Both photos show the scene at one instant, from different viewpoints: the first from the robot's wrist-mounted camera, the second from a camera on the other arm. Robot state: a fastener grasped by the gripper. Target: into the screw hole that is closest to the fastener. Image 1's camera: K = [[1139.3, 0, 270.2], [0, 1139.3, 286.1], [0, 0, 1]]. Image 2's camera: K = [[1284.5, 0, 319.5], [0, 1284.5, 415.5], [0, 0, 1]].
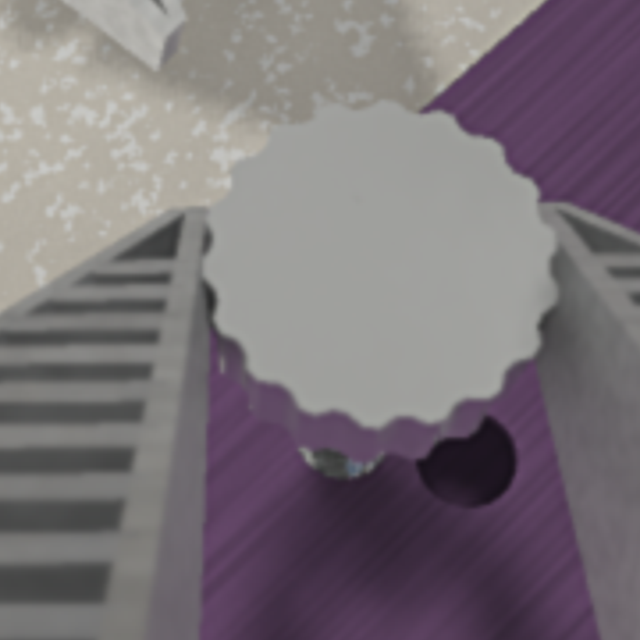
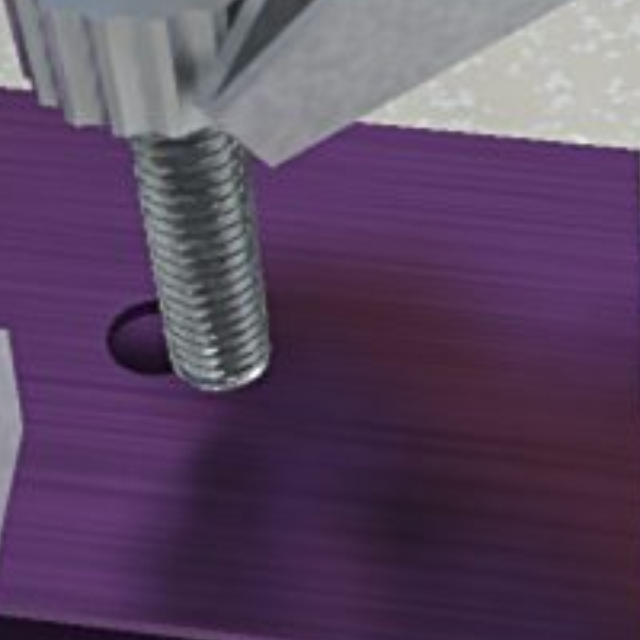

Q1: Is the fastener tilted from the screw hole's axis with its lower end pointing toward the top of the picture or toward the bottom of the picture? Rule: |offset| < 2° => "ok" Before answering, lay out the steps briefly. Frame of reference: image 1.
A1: Lower end at (342, 432)
30 mm back along its center line: (363, 331)
If it were straight, that would be at (328, 333)
The difference has a component of 1.7 px toward the top of the picture
At about 11.91 px/mm, that's 1.7 / 11.91 = 0.1 mm
Its top leans asin(0.1 / 30) = 0° that way
=> ok
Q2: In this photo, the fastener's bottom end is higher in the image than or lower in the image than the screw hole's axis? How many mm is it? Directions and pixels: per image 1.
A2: higher, 0.6 mm
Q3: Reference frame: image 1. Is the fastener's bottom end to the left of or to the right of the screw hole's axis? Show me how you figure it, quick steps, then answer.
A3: Lower end at (342, 432), screw hole at (466, 457)
Gap along the axis ≈ 9.3 mm
Pushed straight in, it lands at (345, 454)
Its miss has a component of 121.0 px to the left
Scale that way ≈ 9.14 px/mm
Offset = 121.0 / 9.14 = 13.2 mm
=> left
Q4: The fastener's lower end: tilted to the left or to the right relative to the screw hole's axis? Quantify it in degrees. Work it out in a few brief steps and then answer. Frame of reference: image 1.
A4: Lower end at (342, 432)
30 mm back along its center line: (363, 331)
If it were straight, that would be at (328, 333)
The difference has a component of 35.3 px to the right
At about 12.7 px/mm, that's 35.3 / 12.7 = 2.8 mm
Its top leans asin(2.8 / 30) = 5° that way, so its lower end points to the left
=> left, 5°
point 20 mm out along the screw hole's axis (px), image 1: (480, 406)
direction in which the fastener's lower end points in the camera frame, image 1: [0.00, 0.39, 0.92]
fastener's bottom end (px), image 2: (221, 357)
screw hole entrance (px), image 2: (156, 337)
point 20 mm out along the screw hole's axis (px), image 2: (139, 202)
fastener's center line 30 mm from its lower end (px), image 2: (182, 102)
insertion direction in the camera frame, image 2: [-0.02, 0.61, 0.79]
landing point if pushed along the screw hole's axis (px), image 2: (225, 414)
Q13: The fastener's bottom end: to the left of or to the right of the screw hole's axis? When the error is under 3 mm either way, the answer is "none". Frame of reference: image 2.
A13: right
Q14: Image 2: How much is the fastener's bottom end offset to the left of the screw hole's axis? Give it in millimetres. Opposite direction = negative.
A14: -6.4
